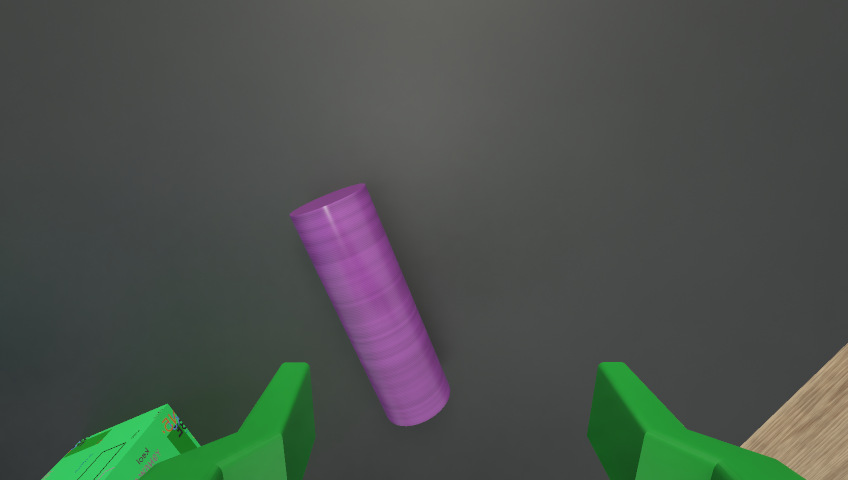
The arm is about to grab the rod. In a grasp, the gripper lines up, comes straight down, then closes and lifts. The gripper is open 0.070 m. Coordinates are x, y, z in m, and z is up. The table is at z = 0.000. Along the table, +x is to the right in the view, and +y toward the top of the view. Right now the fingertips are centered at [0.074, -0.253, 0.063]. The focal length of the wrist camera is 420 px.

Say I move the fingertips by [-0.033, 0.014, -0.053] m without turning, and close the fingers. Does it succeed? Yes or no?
Yes

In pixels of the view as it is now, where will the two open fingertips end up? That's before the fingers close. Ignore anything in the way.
[250, 271] and [445, 271]
